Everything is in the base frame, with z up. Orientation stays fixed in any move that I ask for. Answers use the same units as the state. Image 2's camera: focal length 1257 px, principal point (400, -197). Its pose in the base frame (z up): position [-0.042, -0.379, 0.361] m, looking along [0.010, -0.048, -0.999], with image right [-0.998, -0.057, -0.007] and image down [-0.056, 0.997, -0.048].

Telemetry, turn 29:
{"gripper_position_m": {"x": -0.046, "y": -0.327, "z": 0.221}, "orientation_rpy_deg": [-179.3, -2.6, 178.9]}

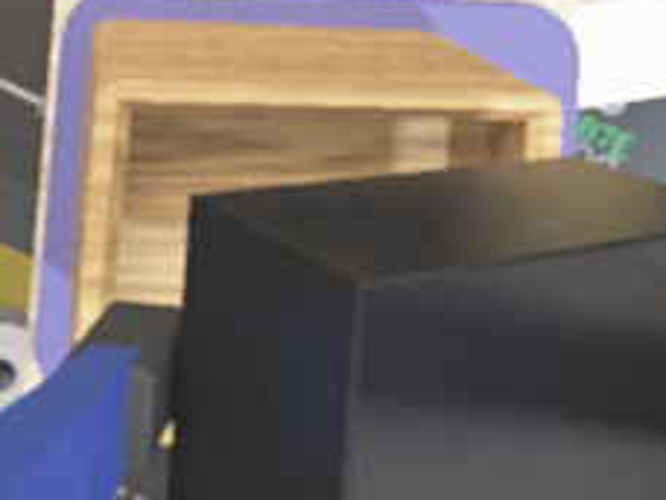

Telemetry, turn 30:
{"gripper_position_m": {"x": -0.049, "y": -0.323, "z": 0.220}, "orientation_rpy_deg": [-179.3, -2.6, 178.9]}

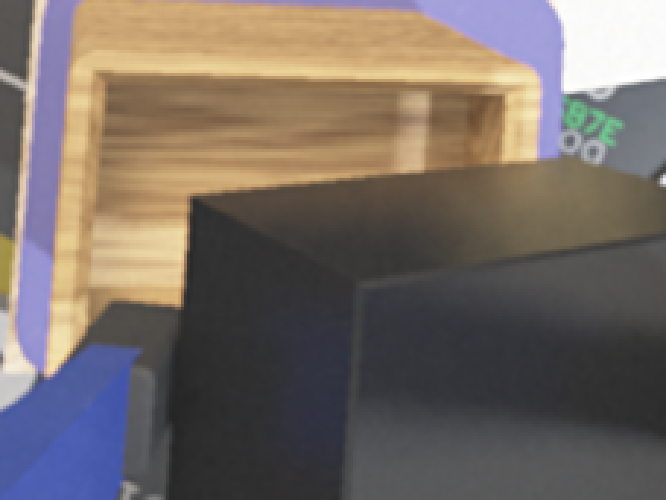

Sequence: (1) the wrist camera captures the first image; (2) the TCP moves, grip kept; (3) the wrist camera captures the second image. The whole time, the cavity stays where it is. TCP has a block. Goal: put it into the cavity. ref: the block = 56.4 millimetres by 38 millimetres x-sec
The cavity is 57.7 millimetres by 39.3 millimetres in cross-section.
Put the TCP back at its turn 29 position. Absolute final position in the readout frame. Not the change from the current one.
{"x": -0.046, "y": -0.327, "z": 0.221}

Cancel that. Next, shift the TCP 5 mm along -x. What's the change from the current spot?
{"x": -0.005, "y": 0.000, "z": 0.000}
